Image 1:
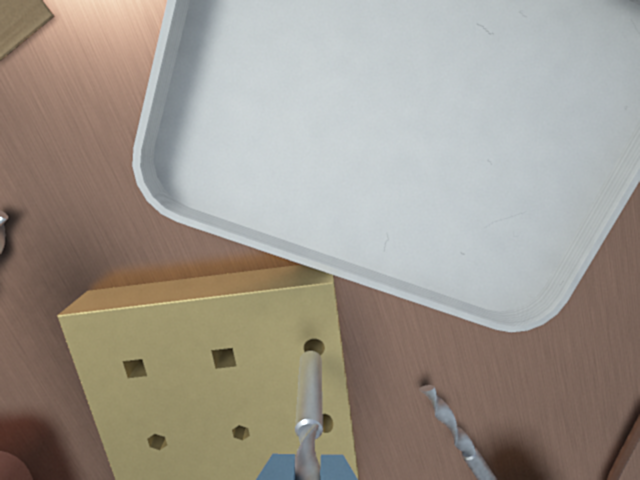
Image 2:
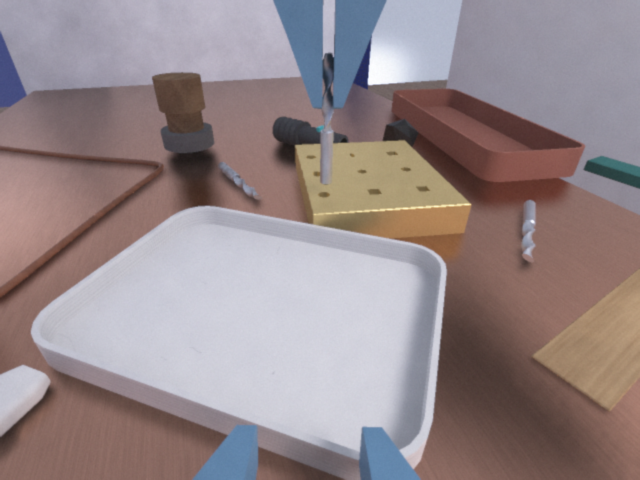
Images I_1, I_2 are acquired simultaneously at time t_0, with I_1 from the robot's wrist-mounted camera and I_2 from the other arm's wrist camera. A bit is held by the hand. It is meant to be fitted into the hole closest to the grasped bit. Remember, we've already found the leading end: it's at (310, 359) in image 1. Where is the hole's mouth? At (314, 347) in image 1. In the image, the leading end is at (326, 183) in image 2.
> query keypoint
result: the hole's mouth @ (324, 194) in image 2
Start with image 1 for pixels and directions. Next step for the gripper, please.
Tilt the bit's back end 2° toward the camera, pivoting on its leading end. Move the bit 1.1 mm right and 1.0 mm away from the camera. Then slide it straight in.
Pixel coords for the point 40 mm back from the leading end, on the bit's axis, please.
(308, 452)
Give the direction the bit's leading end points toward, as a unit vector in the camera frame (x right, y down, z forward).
[0.00, -0.34, 0.94]
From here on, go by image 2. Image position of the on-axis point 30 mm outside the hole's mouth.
(324, 150)
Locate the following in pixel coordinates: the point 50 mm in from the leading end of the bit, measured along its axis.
(327, 100)
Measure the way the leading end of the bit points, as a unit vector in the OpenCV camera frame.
[-0.01, 0.86, 0.52]
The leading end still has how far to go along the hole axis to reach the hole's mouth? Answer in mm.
8.7 mm
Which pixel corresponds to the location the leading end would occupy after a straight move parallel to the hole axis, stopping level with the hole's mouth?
(325, 195)
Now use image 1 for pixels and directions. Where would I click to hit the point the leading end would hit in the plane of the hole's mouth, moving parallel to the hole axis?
(311, 345)
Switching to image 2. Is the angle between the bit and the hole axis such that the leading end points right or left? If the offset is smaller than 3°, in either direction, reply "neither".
neither
